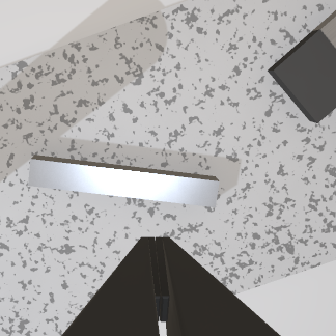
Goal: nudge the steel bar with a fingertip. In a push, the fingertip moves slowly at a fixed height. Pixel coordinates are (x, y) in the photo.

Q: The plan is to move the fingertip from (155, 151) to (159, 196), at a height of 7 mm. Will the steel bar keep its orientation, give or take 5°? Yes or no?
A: No
